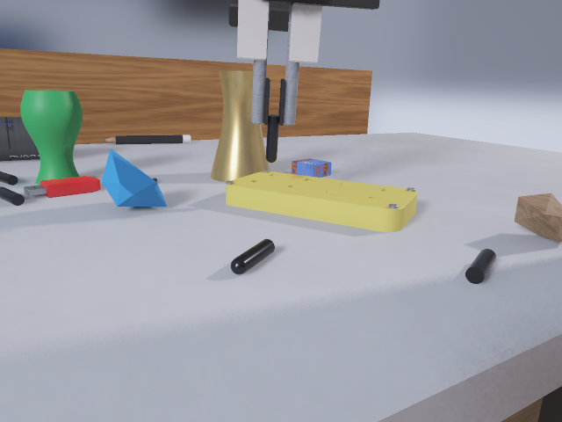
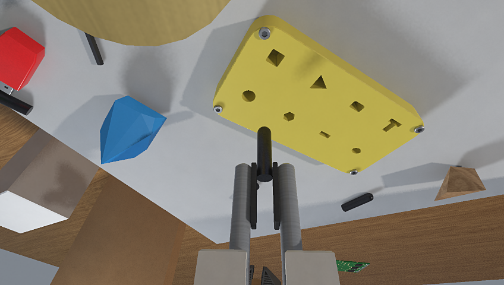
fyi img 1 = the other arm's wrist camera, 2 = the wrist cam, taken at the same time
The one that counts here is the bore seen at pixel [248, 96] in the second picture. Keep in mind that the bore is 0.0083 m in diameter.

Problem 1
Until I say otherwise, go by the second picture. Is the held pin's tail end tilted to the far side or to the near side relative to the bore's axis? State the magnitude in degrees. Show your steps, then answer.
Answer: If it were straight, the held pin would be seen about 43° from end-on
It's seen about 48° from end-on
Its tail end leans 48 - 43 = 5° to the far side, so its tip points to the near side
Answer: 5° to the far side
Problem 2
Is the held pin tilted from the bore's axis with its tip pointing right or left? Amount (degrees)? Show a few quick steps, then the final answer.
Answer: Tip at [264, 128]
30 mm back along its center line: [264, 172]
If it were straight, that would be at [263, 169]
The difference has a component of 1.6 px right
At about 1.99 px/mm, that's 1.6 / 1.99 = 0.8 mm
Its tail end leans asin(0.8 / 30) = 2° that way, so its tip points left
Answer: 2° left
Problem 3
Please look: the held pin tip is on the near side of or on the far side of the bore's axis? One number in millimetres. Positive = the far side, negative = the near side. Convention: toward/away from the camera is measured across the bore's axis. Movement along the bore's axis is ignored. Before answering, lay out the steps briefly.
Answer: The second picture: tip at [264, 128], bore at [248, 96]
The first picture: tip at [271, 162], bore at [256, 181]
Let g be the gap along the axis, d the offset away from the second picture's camera, and s the offset to the right in the second picture
s ≈ 10.1 mm
In the second picture it looks 17.3 mm out along the axis: 0.58 g + 0.81 d - 0.05 s = 17.3
In the first picture it looks 13.5 mm out along the axis: 0.98 g - 0.21 d = 13.5
Solving: g = 16.0 mm, d = 10.5 mm
Answer: 10.5
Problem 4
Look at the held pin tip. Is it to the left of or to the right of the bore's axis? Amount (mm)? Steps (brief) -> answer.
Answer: Tip at [264, 128], bore at [248, 96]
Gap along the axis ≈ 16.0 mm
Pushed straight in, it lands at [264, 110]
Its miss has a component of 16.6 px right
Scale that way ≈ 1.63 px/mm
Offset = 16.6 / 1.63 = 10.2 mm
Answer: 10.2 mm right
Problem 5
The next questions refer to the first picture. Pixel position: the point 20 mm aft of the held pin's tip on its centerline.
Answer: [272, 134]
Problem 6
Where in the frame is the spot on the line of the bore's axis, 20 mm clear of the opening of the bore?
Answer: [257, 154]
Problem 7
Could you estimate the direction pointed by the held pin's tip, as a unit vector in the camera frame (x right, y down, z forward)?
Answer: [-0.06, 0.93, 0.36]
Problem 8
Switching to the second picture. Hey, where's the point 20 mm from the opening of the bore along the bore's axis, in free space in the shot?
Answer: [246, 118]
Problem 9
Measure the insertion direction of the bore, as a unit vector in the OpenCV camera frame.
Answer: [0.05, -0.72, 0.69]
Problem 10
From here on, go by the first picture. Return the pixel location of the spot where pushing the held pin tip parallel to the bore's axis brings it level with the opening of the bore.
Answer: [270, 184]
